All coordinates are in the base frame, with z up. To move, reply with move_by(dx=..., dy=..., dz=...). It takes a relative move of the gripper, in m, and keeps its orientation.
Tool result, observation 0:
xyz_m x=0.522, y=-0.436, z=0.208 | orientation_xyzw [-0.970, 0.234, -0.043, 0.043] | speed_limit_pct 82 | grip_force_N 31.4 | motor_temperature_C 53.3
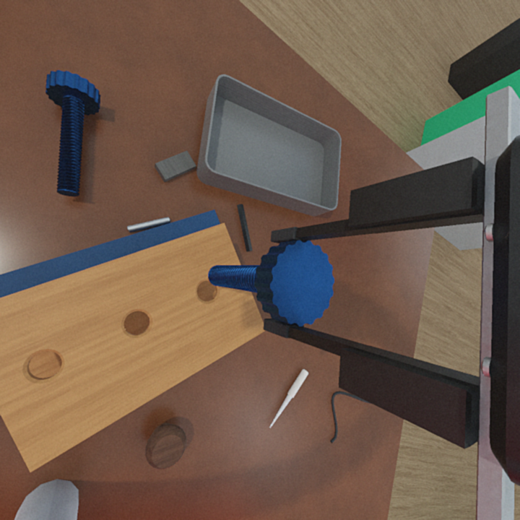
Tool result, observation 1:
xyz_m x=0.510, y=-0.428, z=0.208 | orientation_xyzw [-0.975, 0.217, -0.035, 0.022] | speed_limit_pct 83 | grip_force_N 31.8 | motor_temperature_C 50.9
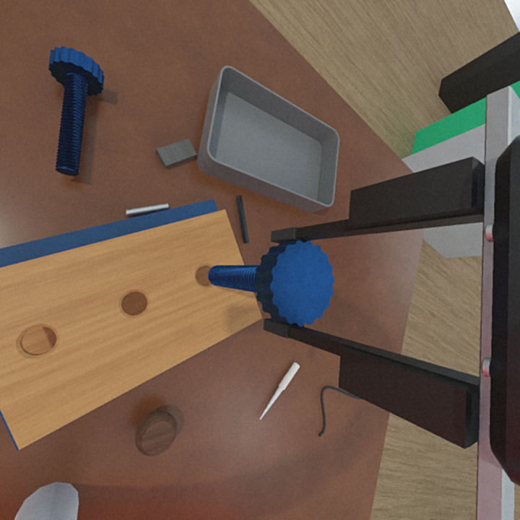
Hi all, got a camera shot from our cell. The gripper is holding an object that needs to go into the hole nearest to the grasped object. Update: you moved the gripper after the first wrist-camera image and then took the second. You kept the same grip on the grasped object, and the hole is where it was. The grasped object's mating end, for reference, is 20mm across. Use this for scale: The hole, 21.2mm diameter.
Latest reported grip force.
31.8 N
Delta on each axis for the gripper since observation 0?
x=-0.012, y=0.008, z=0.000
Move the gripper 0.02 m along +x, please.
move_by(dx=0.020, dy=0.000, dz=0.000)
